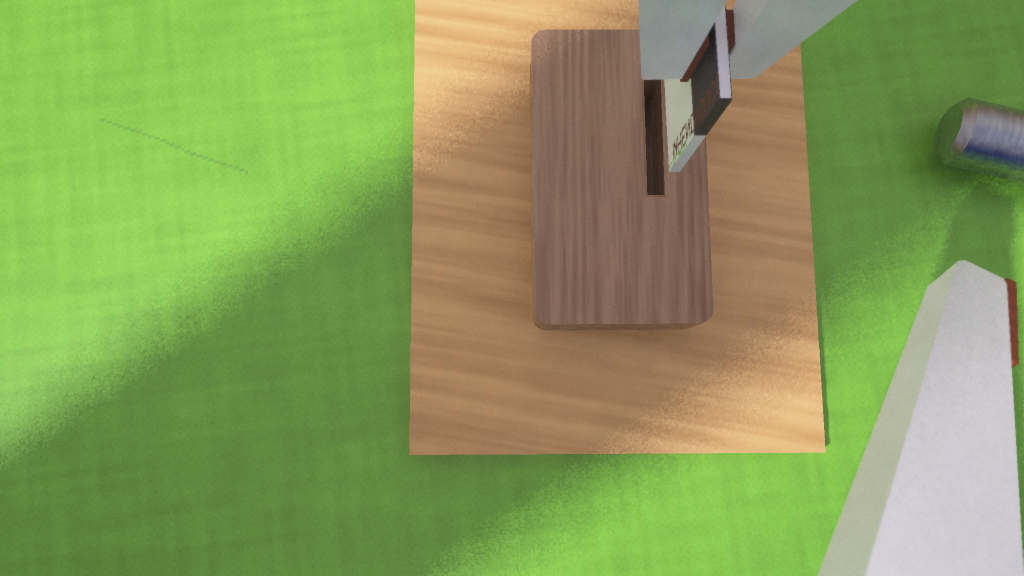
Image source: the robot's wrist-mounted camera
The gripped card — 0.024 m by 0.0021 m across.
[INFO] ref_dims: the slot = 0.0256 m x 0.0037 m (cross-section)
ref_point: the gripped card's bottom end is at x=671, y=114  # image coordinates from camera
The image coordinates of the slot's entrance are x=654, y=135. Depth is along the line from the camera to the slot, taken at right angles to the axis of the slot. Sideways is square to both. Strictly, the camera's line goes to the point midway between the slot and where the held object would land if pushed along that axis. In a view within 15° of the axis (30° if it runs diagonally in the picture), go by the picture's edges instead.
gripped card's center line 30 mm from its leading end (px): x=717, y=34
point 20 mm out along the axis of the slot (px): x=674, y=99
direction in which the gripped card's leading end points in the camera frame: [-0.04, 0.20, 0.98]
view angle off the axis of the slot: 22°
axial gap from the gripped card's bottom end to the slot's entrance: 13 mm
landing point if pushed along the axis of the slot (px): x=659, y=135

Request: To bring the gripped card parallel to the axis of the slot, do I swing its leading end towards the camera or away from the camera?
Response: away
